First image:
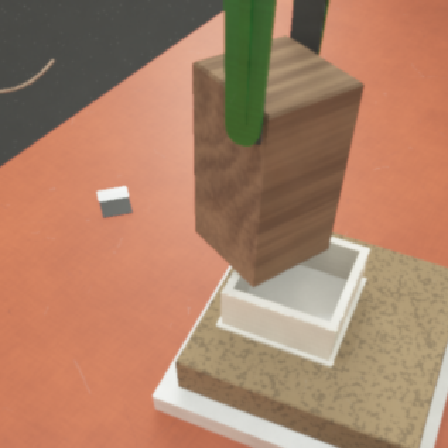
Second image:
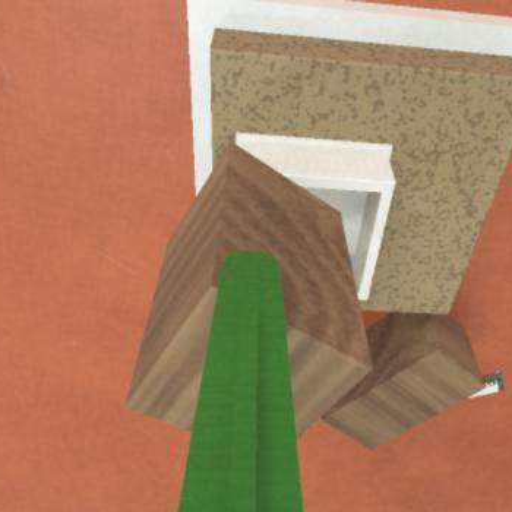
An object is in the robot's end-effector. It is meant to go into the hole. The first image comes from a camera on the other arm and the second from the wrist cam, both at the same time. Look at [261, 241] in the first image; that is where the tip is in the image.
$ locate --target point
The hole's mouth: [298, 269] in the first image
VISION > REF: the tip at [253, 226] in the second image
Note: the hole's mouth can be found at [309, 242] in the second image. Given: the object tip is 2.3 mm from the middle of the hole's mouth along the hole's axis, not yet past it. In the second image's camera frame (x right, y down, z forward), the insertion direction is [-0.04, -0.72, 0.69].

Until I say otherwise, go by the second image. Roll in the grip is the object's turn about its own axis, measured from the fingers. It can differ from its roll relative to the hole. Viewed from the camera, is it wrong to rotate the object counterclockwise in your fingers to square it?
No
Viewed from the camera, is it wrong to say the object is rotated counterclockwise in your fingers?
Yes
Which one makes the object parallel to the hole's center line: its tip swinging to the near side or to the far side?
Near side
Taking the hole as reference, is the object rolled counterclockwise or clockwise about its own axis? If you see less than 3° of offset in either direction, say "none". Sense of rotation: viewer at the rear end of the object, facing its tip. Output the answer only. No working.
Clockwise
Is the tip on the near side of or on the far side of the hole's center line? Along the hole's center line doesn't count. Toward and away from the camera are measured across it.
Near side
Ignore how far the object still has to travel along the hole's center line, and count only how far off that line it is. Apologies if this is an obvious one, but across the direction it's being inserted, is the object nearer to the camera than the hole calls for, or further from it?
nearer
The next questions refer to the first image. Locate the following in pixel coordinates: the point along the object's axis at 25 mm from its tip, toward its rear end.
[265, 198]
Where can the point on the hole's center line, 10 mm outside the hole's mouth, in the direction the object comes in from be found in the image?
[300, 254]
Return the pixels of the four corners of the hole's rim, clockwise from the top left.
[270, 223], [360, 251], [330, 321], [232, 288]
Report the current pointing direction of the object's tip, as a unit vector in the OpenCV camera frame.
[-0.06, 0.63, 0.77]
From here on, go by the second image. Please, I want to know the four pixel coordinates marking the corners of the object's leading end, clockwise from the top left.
[232, 143], [336, 211], [270, 293], [171, 240]
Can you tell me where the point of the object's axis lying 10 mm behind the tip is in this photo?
[252, 241]
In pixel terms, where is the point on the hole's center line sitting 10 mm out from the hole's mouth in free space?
[311, 259]
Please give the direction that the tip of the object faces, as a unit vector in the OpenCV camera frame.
[-0.04, -0.67, 0.74]
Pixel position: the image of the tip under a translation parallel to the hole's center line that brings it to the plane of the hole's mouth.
[253, 222]
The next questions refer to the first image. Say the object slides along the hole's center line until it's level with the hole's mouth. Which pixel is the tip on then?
[261, 245]
